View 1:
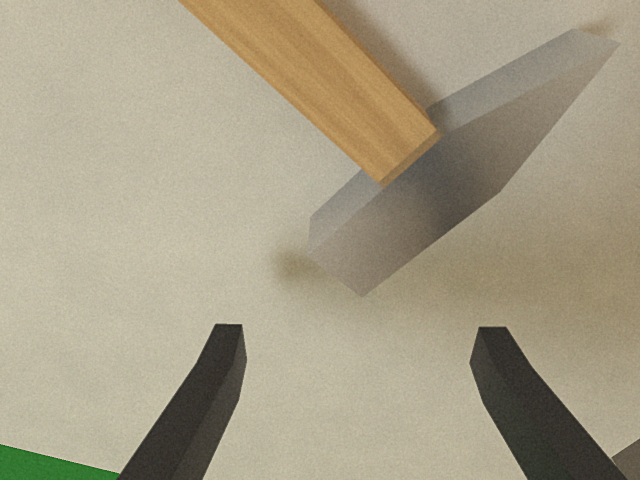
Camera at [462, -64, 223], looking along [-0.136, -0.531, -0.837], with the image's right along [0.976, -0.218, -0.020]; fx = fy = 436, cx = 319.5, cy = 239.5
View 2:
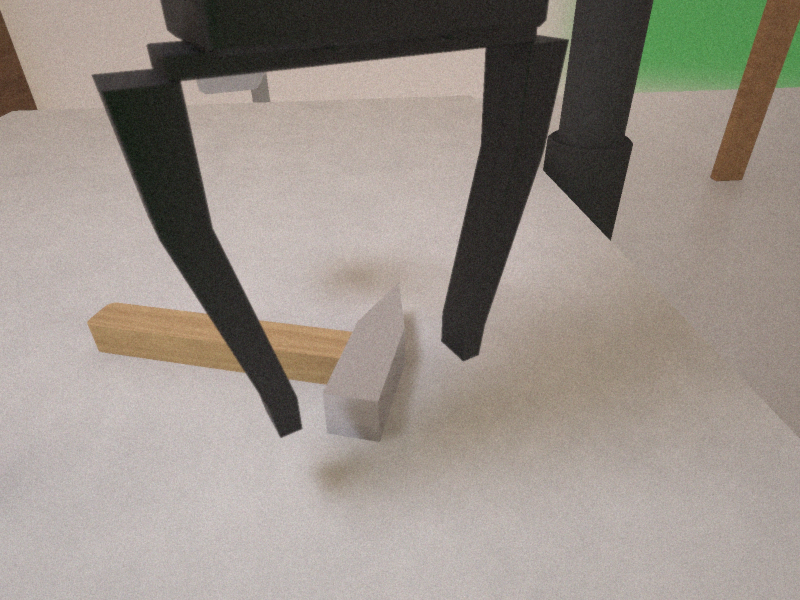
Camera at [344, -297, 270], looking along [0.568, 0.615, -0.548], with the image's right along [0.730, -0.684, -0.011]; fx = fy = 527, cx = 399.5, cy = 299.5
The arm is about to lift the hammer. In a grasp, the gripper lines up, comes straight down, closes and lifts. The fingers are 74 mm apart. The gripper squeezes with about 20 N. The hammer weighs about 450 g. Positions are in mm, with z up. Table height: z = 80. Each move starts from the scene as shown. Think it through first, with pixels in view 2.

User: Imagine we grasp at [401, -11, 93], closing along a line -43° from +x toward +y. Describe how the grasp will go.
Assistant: Open fingertips: [73, 324] and [201, 322]
Their height above the table: 13 mm
Way in: a finger hits the hammer at [199, 312].
Answer: A finger hits the hammer on the way in.

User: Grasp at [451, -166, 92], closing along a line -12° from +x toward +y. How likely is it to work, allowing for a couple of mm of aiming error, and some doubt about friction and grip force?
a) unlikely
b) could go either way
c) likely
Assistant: Open fingertips: [302, 459] and [445, 395]
Their height above the table: 12 mm
Way in: clear.
The fingers overlap it by 14 mm from their tips.
They meet a corner or a slope.
That's too steep for friction to hold.
Answer: a
